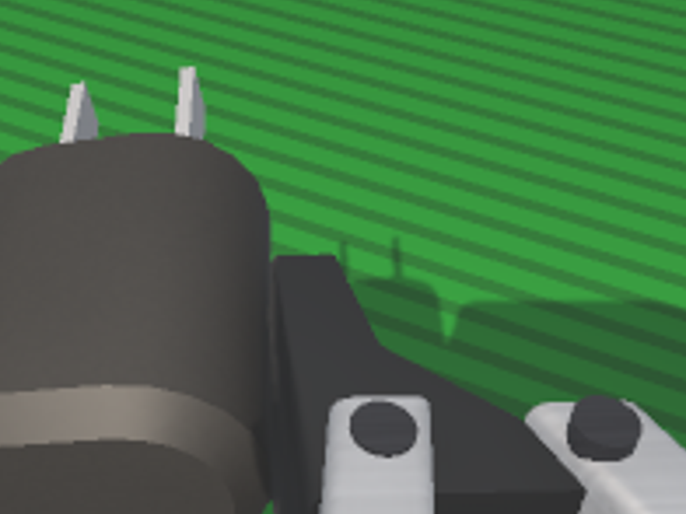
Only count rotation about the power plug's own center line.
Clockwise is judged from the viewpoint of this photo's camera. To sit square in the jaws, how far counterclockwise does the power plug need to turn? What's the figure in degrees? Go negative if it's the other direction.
-13

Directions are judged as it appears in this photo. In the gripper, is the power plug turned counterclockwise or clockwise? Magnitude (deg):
counterclockwise, 13°

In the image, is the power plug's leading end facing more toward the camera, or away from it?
away
